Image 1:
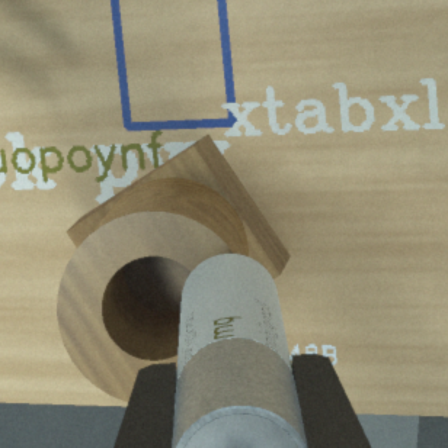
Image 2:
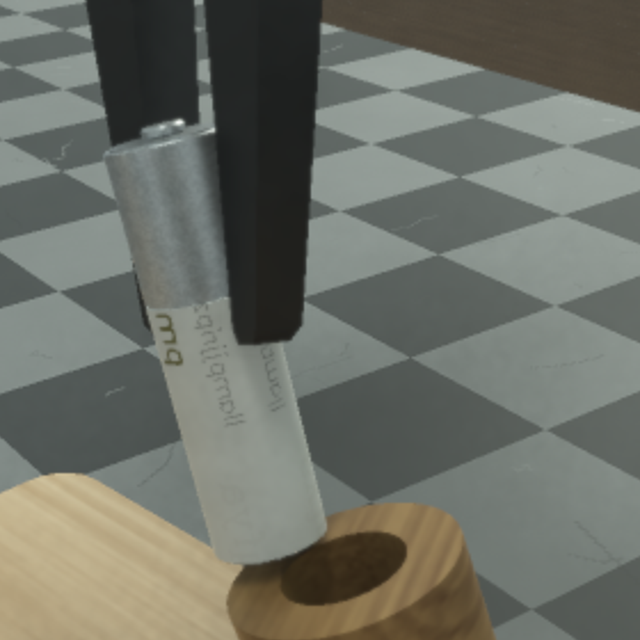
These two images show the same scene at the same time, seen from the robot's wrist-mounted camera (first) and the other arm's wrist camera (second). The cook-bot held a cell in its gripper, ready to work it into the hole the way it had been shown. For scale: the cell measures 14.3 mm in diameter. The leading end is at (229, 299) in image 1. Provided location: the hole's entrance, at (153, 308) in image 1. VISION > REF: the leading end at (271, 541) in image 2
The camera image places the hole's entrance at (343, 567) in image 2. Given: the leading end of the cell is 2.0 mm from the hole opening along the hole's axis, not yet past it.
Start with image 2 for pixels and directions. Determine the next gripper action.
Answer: Tilt the cell's rear end 6 deg left and 5 deg closer to the camera, pivoting on its leading end. Shift the cell 7.0 mm right and 9.3 mm closer to the camera. Then push it straight in.
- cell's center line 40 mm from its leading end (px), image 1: (238, 427)
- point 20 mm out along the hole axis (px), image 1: (140, 344)
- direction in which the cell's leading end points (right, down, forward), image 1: [-0.01, -0.10, 0.99]
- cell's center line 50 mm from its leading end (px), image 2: (164, 136)
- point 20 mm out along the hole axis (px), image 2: (290, 418)
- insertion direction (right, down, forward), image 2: [0.30, 0.86, 0.42]
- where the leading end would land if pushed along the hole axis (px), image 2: (276, 554)
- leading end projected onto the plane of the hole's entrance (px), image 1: (229, 296)
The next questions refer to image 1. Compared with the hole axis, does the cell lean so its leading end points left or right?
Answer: left
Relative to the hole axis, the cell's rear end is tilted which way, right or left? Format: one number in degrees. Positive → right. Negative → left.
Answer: +2
